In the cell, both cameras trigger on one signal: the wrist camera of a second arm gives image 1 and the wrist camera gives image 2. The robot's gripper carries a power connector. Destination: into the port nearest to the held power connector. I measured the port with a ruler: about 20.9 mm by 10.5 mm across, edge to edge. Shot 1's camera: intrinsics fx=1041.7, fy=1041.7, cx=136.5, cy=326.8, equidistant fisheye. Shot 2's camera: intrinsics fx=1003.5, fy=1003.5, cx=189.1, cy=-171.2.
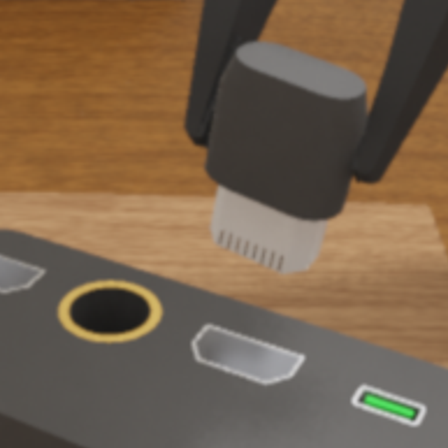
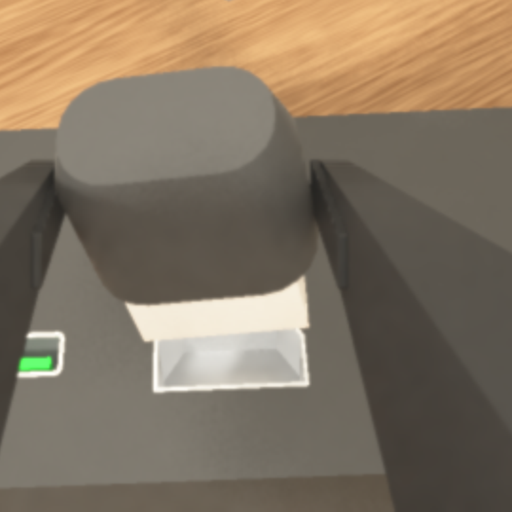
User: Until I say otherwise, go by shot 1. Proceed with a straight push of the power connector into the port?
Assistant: No. Swing the power connector's tail end 7 deg to the left and 3 deg further from the camera, pivoting on its tip. Shift the power connector 1 mm to the left and 3 mm nearer to the camera. Then push it straight in.
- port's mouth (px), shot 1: (243, 355)
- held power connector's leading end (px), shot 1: (259, 247)
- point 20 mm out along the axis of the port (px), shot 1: (250, 272)
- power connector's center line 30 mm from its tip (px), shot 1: (292, 108)
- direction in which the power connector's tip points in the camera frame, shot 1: [-0.12, 0.75, 0.65]
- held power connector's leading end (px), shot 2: (225, 294)
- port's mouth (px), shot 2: (229, 346)
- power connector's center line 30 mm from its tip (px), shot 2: (179, 164)
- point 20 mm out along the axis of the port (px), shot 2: (224, 279)
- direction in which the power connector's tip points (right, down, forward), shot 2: [0.19, 0.76, 0.63]
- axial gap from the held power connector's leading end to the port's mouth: 24 mm
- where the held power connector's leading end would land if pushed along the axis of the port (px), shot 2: (230, 373)
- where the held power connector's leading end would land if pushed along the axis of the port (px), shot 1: (251, 345)
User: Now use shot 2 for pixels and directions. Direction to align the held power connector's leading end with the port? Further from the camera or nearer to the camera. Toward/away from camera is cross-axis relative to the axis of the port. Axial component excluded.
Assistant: further
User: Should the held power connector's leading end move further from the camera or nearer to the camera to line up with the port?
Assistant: further
